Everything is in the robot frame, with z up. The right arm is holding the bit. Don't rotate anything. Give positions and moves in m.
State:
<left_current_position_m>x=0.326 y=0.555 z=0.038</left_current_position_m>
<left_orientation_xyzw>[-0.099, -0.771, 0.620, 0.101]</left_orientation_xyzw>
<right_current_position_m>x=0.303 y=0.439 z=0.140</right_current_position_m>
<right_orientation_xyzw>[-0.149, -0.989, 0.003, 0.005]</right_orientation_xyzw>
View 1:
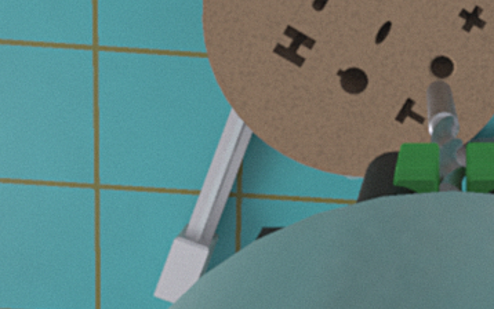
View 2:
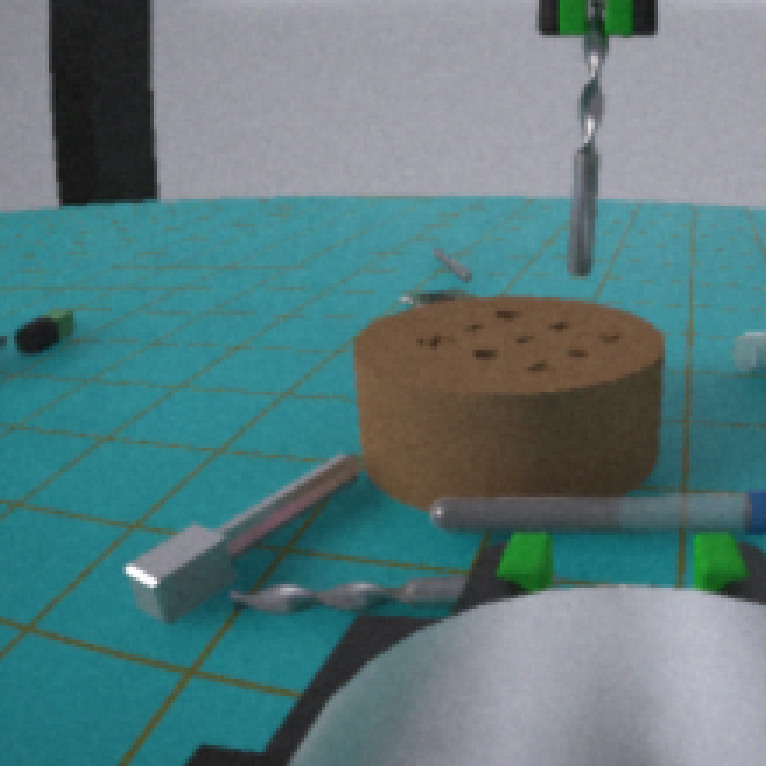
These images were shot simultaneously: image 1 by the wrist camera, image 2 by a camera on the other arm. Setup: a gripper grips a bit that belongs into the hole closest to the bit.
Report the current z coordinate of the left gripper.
0.038
